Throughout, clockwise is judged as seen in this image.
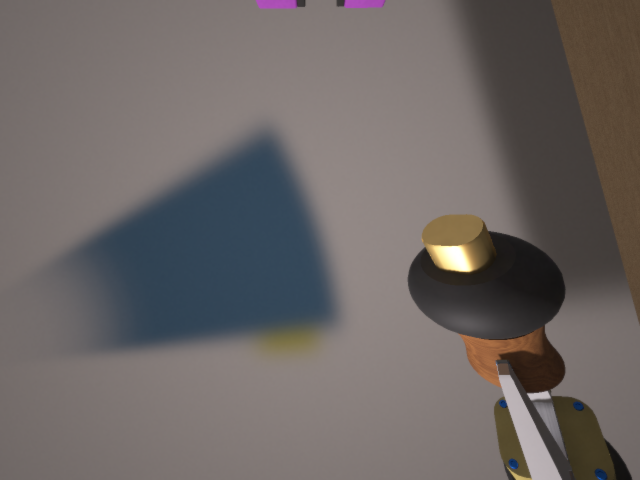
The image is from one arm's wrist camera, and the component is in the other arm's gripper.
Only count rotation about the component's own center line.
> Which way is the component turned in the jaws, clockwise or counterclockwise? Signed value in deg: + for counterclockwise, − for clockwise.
-25

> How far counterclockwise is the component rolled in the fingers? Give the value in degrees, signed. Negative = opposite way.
-25
